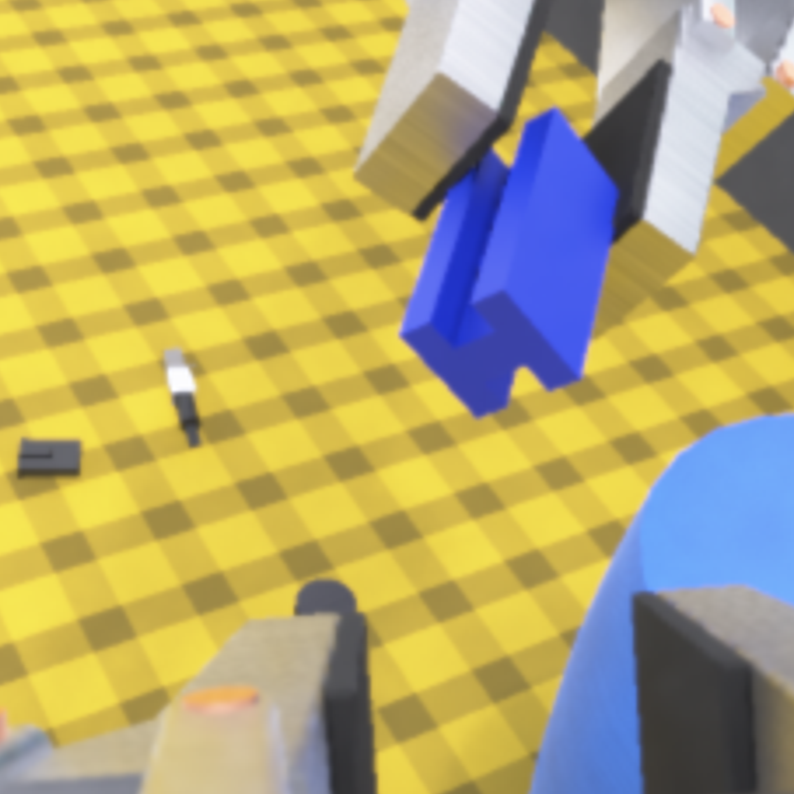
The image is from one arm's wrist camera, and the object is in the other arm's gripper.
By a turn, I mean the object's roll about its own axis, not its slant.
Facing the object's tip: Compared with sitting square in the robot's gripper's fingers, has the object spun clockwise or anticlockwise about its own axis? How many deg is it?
18 deg clockwise
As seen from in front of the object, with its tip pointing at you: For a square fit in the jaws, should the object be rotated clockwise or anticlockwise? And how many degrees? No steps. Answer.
18 deg anticlockwise
